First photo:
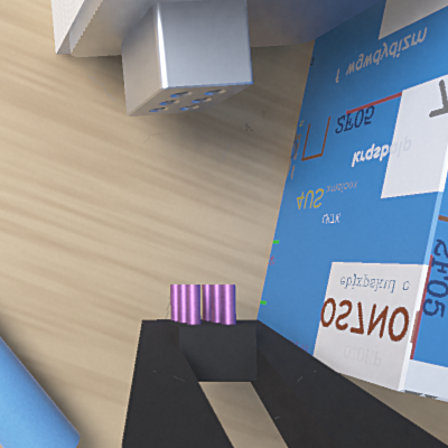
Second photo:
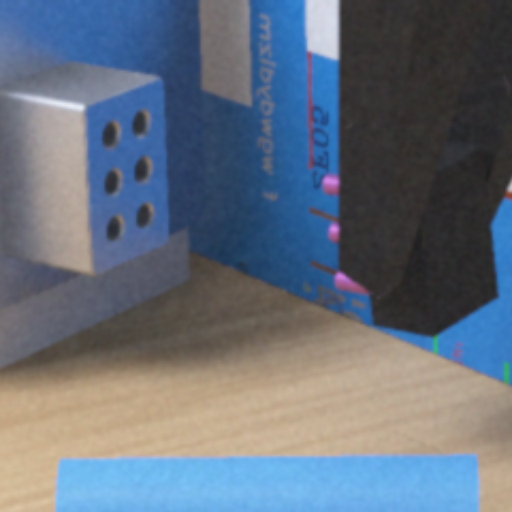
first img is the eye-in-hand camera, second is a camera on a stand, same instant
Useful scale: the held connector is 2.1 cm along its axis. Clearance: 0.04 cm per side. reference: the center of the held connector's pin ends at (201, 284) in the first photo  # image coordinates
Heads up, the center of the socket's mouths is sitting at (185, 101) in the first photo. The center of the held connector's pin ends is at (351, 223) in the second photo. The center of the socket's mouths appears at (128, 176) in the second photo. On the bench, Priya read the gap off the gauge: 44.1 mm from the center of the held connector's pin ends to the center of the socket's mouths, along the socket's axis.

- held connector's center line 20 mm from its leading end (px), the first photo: (202, 368)
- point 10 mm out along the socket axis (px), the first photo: (189, 143)
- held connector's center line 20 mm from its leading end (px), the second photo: (452, 241)
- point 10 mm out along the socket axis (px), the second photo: (177, 186)
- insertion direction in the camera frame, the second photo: [-0.83, -0.22, 0.51]
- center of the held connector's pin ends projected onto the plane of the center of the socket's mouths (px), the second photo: (128, 178)
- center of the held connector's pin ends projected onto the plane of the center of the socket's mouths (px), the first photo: (184, 102)
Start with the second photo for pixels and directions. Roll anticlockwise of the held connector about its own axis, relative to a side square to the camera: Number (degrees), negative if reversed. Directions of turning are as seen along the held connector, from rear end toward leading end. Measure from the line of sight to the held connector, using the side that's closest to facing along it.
27
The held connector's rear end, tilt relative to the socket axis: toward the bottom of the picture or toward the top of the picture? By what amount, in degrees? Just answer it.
up, 1°
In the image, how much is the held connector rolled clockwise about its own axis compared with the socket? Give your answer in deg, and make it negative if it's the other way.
-6
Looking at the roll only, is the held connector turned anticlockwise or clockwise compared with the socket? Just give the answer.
anticlockwise
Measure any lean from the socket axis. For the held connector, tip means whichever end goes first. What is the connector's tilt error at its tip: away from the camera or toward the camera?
The tip is off by 6° away from the camera.
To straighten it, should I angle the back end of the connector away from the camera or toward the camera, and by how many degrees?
Away from the camera, 6 degrees
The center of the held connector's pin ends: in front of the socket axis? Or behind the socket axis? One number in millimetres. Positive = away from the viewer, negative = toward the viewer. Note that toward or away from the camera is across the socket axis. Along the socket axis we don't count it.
0.1
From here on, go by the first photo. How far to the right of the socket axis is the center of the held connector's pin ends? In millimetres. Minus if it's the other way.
-0.1
